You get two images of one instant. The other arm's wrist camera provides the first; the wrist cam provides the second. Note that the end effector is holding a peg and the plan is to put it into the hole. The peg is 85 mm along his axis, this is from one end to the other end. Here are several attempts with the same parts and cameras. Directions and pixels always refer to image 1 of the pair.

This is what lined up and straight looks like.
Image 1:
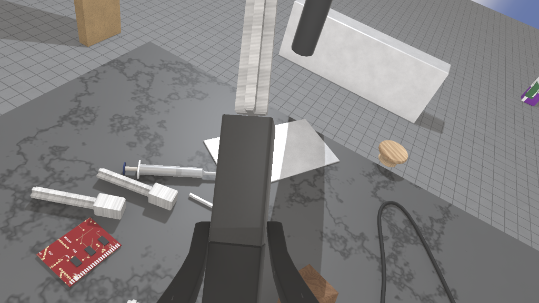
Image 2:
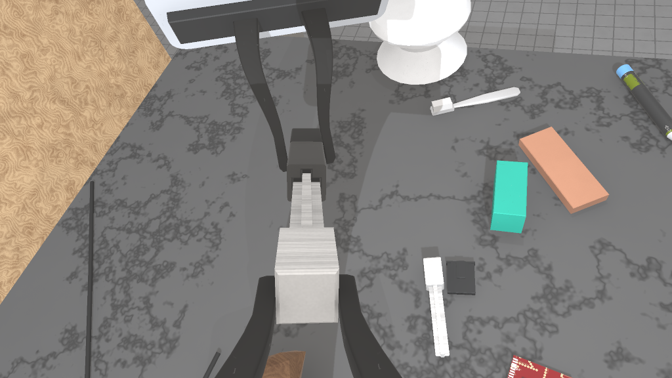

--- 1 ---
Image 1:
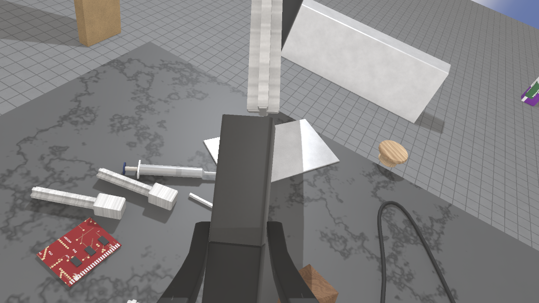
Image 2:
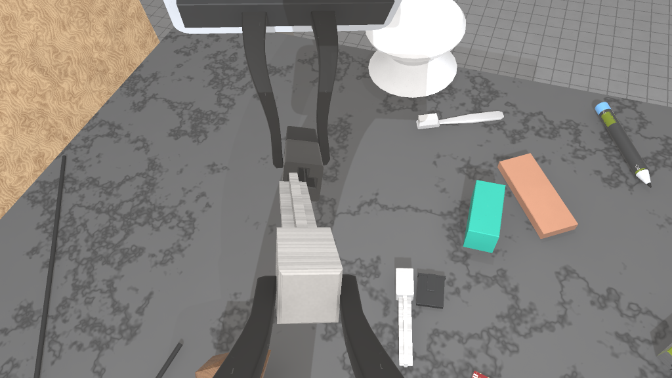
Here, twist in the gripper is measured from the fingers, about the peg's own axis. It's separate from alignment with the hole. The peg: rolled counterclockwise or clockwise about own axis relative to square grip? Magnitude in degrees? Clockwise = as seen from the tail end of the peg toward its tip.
3 deg clockwise
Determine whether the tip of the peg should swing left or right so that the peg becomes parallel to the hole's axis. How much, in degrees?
3 deg left
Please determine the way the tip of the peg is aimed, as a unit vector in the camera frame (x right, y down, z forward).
[-0.03, 0.99, -0.16]

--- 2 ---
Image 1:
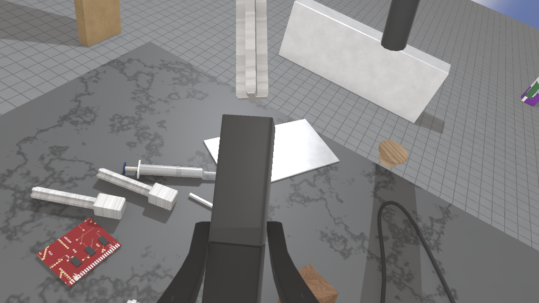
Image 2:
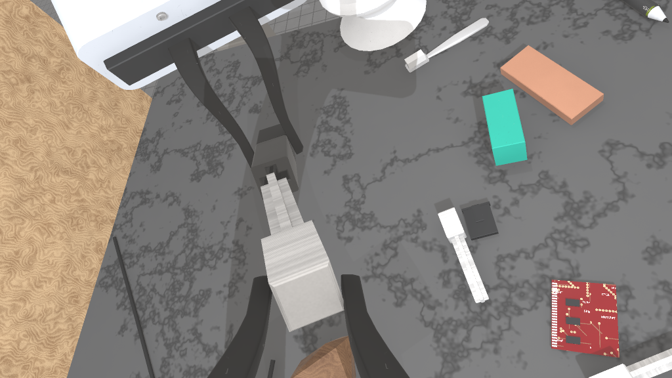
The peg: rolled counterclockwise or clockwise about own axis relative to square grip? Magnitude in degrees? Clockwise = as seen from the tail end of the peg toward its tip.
18 deg counterclockwise
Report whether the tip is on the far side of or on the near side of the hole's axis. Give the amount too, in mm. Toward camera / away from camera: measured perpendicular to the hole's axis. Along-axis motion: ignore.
0.2 mm to the near side
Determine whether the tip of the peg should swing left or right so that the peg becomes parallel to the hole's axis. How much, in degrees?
6 deg left
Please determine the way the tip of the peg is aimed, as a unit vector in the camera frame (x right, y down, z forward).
[0.02, 0.98, -0.21]

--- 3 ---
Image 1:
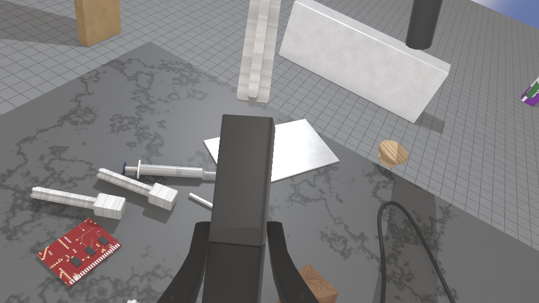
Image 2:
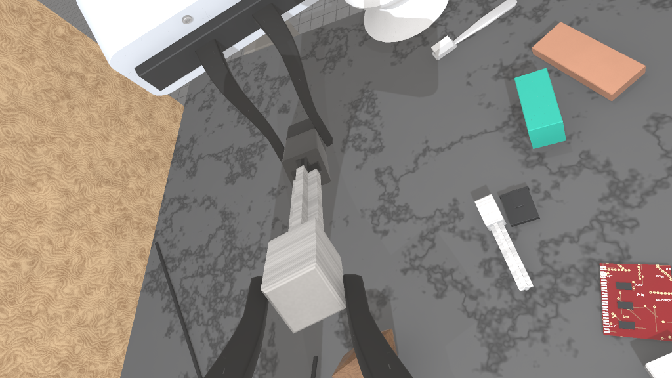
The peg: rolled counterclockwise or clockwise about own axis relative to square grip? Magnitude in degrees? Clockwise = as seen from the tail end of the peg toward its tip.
30 deg counterclockwise
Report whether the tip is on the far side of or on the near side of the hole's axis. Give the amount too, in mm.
0.1 mm to the far side
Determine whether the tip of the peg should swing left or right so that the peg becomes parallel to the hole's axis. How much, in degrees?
2 deg right
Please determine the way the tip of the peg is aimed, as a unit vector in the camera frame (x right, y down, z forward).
[-0.12, 0.97, -0.20]

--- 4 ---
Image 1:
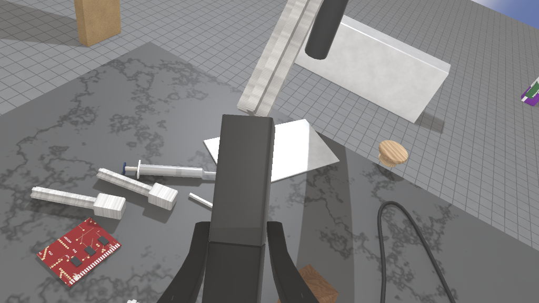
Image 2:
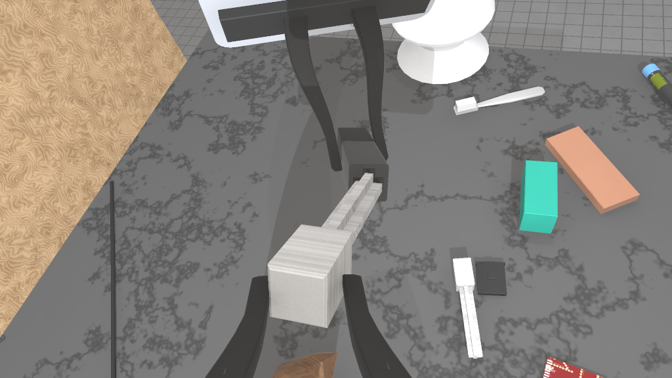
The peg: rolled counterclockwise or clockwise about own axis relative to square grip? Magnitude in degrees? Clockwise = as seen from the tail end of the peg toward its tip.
0 deg
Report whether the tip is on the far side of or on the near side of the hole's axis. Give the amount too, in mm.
0.1 mm to the far side
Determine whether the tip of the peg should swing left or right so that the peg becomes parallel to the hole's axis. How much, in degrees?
20 deg right
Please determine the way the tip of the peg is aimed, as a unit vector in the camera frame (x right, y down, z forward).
[-0.42, 0.90, -0.14]

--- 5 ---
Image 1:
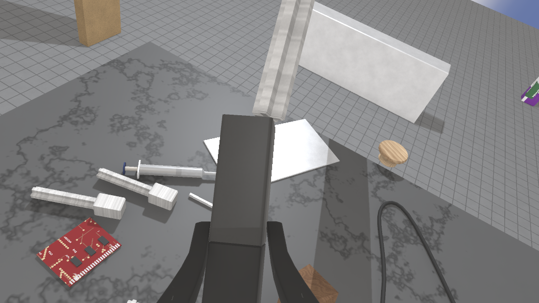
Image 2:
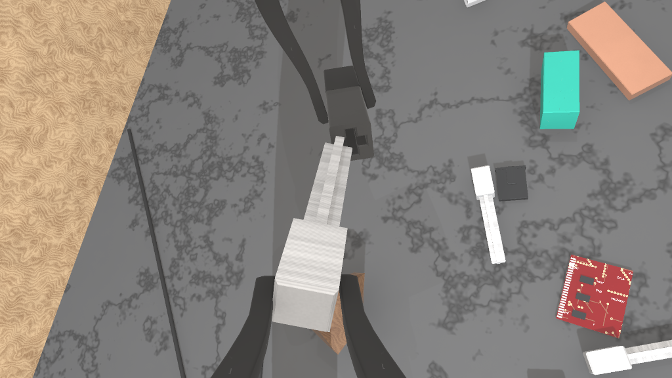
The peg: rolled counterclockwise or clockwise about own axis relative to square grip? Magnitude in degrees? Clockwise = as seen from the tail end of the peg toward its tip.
7 deg clockwise
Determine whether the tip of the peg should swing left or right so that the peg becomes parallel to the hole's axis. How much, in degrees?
9 deg right
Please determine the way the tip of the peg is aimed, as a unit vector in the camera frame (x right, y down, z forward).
[-0.25, 0.96, -0.14]
